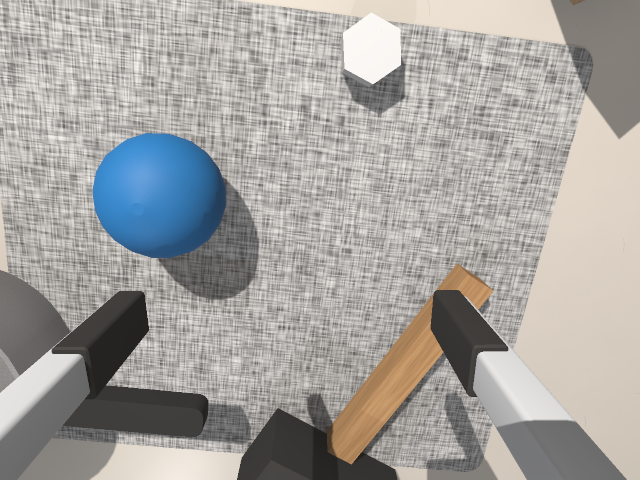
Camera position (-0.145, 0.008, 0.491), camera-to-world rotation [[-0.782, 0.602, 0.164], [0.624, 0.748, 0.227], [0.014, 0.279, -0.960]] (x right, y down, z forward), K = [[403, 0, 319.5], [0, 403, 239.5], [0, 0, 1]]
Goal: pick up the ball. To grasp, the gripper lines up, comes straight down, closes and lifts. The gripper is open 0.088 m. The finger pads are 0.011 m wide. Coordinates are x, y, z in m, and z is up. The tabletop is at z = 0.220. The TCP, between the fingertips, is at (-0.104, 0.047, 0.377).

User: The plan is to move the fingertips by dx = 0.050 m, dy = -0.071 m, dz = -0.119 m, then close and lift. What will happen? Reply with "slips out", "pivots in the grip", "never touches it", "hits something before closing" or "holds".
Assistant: holds

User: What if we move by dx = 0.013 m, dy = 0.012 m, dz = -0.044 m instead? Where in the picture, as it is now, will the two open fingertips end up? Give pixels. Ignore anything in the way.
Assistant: (186, 303) and (393, 302)

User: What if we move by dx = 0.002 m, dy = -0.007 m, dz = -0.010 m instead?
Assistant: (140, 285) and (407, 284)
